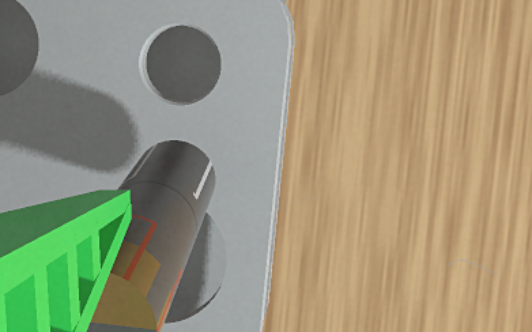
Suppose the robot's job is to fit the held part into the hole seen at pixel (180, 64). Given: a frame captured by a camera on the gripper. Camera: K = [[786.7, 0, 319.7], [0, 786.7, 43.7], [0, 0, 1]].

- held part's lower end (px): (175, 179)
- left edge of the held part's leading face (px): (134, 179)
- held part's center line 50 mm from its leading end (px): (118, 284)
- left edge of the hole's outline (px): (141, 64)
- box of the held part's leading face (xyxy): [134, 140, 215, 217]
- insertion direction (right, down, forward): [0.02, -0.03, 1.00]
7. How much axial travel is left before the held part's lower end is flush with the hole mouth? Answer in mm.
Hard to tell when looking along the axis: roughly 0 to 20 mm. A look from the side would help.
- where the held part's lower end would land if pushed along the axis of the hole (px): (187, 167)
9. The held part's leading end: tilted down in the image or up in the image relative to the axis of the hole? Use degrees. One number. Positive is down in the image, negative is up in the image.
-8
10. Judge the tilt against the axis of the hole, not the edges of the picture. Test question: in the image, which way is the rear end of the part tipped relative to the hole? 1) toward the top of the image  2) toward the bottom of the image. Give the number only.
2
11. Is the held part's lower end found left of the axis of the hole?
no
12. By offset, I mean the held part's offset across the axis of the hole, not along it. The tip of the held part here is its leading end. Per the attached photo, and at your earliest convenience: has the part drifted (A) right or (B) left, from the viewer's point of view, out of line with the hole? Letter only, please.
A
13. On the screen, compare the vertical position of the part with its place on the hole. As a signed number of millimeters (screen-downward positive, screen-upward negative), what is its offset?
+24.9 mm
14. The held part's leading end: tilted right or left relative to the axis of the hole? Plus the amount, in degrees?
left, 1 degree
